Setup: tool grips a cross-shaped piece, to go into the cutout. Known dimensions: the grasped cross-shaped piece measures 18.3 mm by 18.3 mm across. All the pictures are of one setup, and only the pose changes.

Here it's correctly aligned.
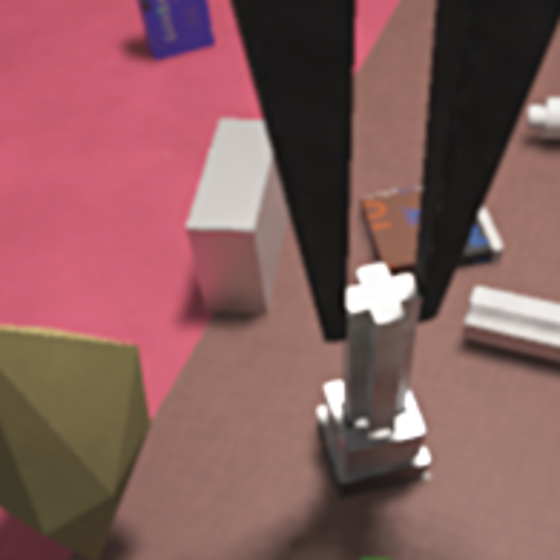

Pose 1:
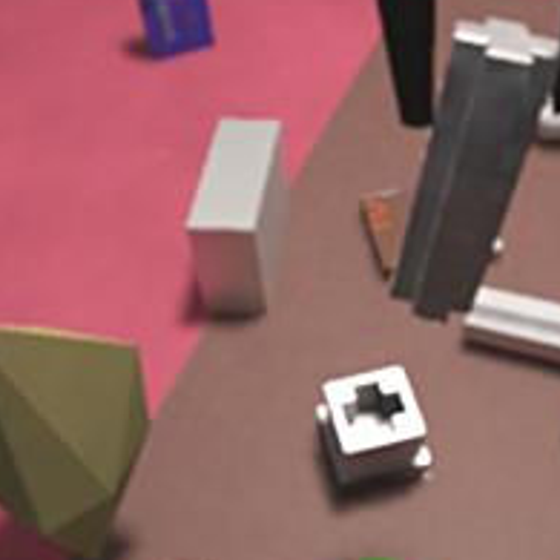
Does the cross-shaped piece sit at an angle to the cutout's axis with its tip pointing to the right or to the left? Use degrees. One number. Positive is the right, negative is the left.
-8.2
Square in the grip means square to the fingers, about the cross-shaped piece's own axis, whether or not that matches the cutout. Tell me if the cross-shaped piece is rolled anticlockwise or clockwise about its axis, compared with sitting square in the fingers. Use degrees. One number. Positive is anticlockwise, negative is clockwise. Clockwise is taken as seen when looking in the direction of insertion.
-5.2
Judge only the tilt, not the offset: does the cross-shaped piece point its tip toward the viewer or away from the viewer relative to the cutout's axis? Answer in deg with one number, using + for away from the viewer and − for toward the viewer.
-16.8
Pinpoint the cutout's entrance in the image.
[373, 408]

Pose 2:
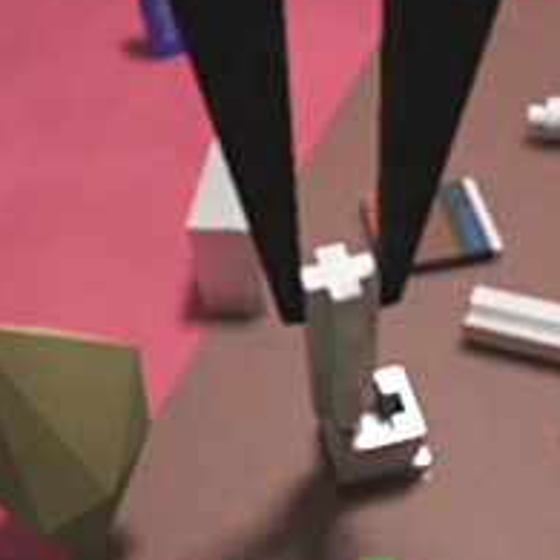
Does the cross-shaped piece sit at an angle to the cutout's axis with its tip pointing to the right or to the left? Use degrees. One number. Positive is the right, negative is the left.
0.7
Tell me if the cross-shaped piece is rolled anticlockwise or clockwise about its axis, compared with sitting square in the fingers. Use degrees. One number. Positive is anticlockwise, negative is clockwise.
2.9
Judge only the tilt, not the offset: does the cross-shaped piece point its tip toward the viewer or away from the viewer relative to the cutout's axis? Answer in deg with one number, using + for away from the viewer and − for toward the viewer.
-3.9
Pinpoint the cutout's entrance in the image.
[373, 408]

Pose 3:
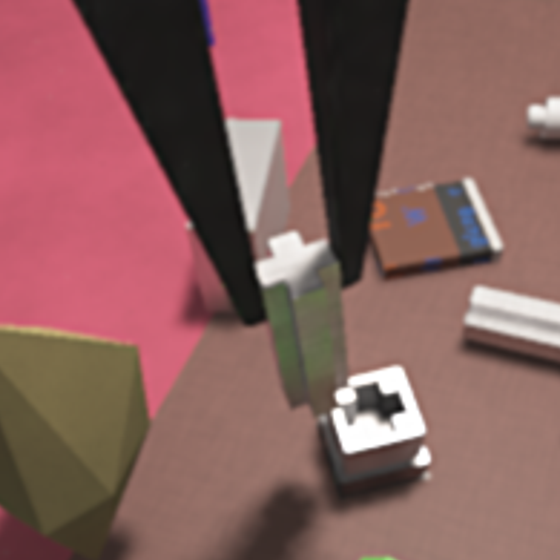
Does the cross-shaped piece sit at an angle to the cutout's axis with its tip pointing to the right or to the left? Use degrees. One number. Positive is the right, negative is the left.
3.0
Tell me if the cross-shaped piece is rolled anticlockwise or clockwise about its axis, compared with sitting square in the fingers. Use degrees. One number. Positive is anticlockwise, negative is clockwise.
-3.8
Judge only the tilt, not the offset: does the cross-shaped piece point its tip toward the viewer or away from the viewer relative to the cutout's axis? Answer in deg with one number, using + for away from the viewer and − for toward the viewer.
0.7
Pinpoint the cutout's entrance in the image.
[373, 408]

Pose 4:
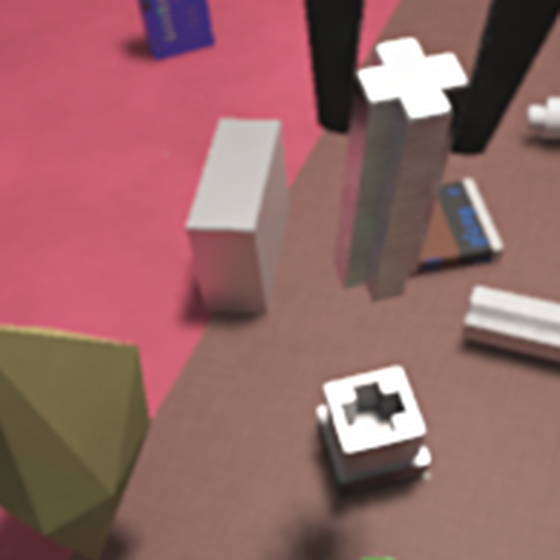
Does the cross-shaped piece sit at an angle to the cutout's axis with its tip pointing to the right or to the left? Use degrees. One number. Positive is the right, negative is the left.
-5.5
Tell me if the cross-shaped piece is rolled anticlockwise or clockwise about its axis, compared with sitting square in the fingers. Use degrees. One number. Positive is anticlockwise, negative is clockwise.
27.7
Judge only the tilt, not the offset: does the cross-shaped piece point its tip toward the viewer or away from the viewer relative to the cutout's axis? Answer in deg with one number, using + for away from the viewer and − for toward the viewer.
4.4
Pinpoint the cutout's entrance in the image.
[373, 408]

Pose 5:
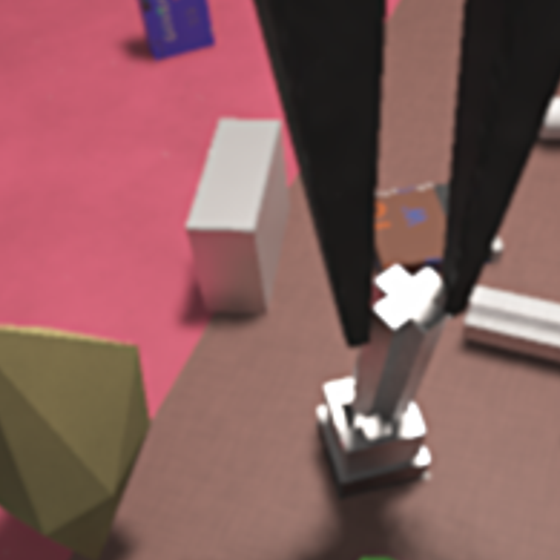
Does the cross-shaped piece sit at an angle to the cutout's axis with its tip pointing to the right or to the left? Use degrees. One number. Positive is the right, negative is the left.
-6.1
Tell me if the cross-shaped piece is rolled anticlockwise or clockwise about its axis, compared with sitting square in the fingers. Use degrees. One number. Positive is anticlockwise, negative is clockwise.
21.8
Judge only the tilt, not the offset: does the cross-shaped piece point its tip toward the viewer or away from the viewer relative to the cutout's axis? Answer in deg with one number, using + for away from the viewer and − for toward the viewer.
6.2
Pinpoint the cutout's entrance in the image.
[373, 408]

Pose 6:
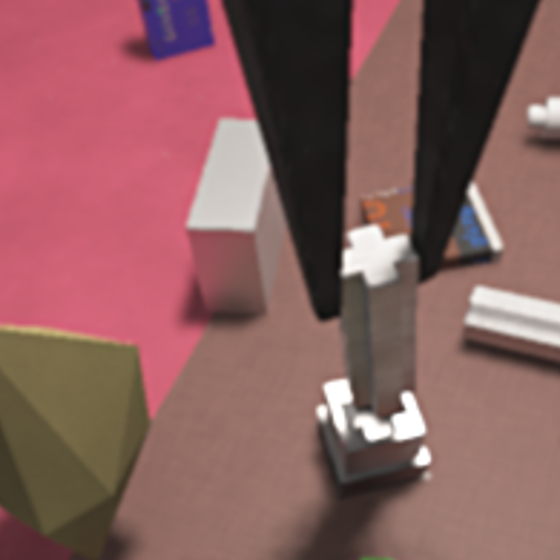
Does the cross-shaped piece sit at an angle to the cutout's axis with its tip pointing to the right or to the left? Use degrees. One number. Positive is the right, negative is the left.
4.1
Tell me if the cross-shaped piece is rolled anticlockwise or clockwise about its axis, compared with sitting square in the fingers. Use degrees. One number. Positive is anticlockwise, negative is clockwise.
-11.2
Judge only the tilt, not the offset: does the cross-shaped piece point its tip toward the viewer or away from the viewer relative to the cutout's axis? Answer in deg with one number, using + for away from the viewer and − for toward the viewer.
-1.4
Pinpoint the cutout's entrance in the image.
[373, 408]
